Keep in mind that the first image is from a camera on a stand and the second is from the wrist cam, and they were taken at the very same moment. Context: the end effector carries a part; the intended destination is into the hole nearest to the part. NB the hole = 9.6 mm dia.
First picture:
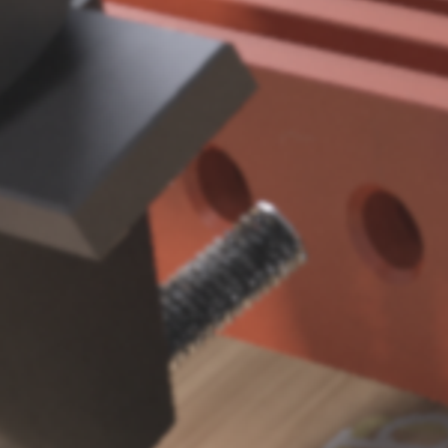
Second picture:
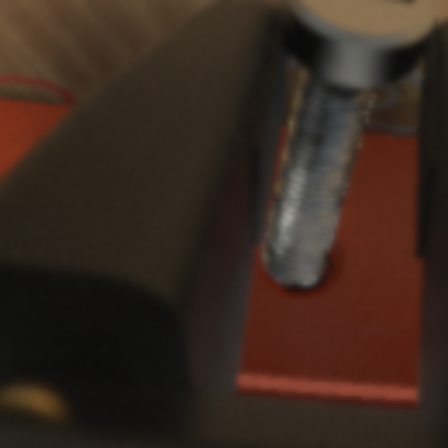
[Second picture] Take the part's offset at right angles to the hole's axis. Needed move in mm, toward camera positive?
-6 mm

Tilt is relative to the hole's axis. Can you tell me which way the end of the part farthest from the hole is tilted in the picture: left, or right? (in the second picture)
Right

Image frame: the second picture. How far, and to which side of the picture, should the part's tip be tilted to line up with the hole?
11.5° to the right

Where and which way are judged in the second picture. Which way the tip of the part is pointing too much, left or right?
It points too much to the left.

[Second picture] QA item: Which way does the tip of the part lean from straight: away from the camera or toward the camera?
The tip leans 16.7° toward the camera.

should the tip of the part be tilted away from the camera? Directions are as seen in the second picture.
yes

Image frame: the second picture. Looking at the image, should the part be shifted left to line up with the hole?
No

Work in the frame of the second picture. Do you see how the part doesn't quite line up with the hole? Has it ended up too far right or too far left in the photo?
It's ended up too far left.

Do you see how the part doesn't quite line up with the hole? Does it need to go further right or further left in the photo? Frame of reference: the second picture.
It needs to go further right.
